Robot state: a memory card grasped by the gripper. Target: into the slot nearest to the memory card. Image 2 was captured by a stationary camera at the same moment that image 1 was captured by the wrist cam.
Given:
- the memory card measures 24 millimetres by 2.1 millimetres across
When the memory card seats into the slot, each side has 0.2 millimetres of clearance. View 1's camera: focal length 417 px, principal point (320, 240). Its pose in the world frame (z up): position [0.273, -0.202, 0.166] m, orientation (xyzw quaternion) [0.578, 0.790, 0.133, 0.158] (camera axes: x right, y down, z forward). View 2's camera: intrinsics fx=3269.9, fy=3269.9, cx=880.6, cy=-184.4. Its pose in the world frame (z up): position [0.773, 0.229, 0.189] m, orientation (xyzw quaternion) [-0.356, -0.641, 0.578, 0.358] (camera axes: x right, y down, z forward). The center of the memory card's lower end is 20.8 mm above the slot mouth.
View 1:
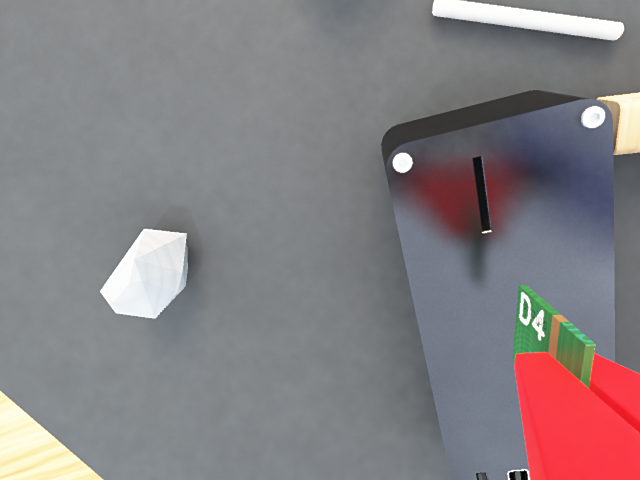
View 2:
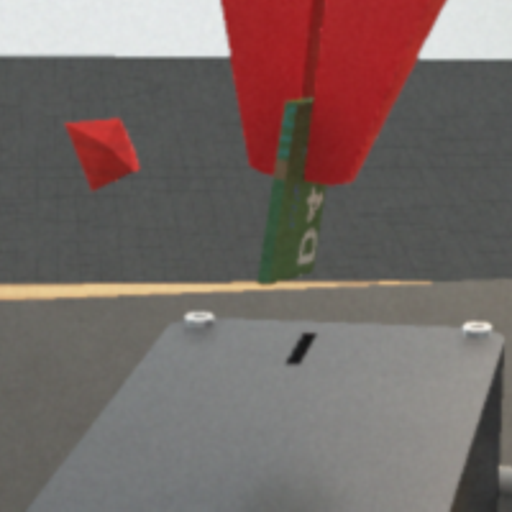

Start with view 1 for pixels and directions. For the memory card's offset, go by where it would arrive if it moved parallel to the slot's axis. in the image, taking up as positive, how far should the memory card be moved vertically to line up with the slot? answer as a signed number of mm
+32 mm
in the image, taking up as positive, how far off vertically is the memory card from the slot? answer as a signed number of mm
-32 mm
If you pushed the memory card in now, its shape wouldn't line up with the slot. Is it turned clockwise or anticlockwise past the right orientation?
It's turned clockwise past it.
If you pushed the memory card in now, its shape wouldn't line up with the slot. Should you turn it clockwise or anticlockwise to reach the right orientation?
Turn it anticlockwise.
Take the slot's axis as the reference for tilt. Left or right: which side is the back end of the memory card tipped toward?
Right
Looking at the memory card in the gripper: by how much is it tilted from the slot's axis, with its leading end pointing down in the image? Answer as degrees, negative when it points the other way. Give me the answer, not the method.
+6
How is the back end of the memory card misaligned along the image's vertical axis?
Tilted up
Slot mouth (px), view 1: (482, 195)
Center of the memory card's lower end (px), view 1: (518, 322)
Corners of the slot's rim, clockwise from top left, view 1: (473, 158), (481, 156), (490, 230), (482, 232)
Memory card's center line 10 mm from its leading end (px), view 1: (535, 340)
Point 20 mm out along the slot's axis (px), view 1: (501, 218)
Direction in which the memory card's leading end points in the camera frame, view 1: [0.01, -0.29, 0.96]
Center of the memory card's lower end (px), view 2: (285, 278)
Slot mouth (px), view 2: (300, 348)
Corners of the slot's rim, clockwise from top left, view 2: (303, 333), (316, 333), (298, 365), (285, 364)
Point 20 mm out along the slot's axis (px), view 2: (304, 243)
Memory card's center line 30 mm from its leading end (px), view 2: (311, 110)
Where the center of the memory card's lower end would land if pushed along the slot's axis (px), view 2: (281, 394)
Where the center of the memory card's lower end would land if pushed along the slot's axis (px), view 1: (497, 287)
